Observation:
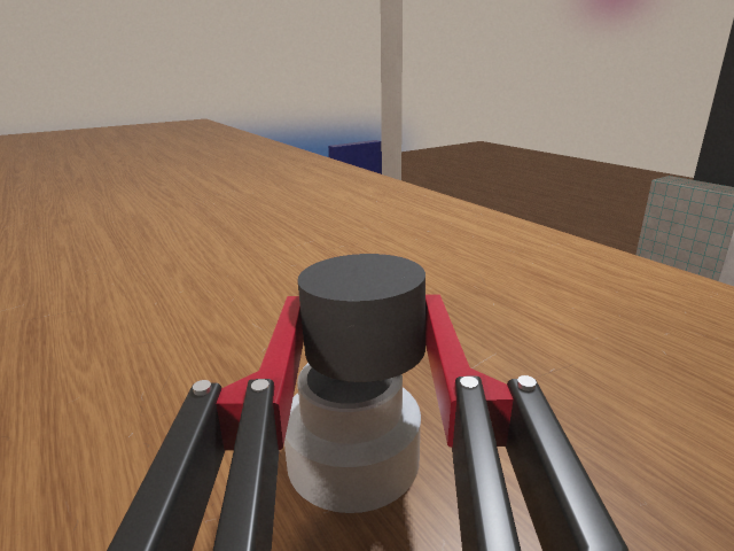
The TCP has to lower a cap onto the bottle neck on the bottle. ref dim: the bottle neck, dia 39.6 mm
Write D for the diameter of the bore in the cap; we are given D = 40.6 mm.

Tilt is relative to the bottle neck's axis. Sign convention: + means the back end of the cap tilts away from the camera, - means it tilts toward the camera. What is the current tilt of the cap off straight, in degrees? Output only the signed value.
+2.6

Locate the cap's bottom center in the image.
(365, 348)

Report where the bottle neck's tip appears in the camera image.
(350, 375)

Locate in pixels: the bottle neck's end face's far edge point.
(349, 348)

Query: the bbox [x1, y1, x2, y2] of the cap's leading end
[305, 321, 425, 382]

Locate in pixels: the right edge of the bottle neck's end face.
(400, 373)

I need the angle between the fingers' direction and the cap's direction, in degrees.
93.9°

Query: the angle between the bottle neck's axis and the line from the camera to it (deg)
54.5°

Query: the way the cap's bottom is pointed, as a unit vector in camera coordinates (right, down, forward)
[0.04, 0.93, 0.37]

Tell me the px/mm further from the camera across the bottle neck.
1.6

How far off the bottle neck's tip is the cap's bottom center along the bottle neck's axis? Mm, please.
11.4 mm

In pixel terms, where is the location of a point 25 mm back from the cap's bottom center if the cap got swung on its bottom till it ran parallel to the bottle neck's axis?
(363, 287)

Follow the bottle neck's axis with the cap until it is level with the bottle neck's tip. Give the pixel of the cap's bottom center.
(365, 374)
